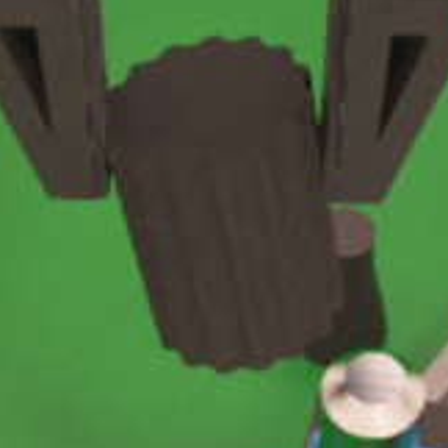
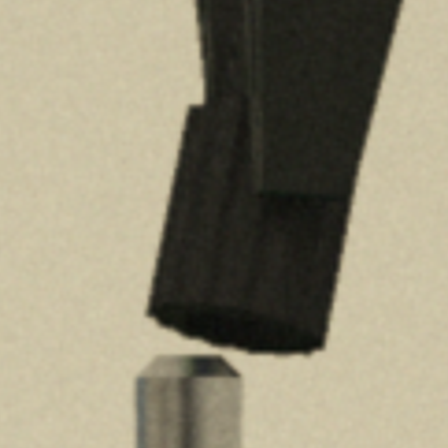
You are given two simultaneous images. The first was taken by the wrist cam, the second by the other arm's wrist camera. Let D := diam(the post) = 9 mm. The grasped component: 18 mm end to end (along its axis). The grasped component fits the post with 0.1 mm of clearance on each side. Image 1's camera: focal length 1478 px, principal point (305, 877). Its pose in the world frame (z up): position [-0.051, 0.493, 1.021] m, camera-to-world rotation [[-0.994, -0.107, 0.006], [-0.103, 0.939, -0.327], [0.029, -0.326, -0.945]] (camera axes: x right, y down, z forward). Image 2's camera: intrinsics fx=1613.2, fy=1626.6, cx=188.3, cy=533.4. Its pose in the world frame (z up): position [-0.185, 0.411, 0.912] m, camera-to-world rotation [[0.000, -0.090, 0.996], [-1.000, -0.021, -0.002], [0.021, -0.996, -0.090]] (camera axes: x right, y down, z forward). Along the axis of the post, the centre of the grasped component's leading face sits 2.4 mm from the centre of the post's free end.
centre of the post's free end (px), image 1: (374, 379)
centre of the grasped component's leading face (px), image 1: (248, 306)
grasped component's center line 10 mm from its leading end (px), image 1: (225, 201)
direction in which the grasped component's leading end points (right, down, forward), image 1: [0.15, 0.50, 0.85]
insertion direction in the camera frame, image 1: [-0.03, 0.31, 0.95]
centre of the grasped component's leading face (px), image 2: (234, 330)
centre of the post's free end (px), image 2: (188, 354)
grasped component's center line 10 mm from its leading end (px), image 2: (256, 222)
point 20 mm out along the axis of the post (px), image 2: (188, 104)
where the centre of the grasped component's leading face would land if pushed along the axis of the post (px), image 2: (234, 357)
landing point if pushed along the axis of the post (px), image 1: (249, 325)

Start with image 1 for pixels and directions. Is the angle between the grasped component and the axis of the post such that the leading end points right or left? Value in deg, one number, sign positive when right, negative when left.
11

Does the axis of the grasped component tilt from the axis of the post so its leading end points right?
yes

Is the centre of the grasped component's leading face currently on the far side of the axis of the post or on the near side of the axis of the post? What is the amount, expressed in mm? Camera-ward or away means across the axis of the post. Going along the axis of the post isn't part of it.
far side, 4.8 mm

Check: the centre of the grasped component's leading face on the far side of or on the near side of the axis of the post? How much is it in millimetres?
far side, 4.8 mm

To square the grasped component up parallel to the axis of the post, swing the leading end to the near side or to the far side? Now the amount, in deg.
far side, 12 deg

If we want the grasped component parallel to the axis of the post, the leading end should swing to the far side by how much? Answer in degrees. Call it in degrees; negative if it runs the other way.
12

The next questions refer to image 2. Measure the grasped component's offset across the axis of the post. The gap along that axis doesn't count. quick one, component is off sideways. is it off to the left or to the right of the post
to the right
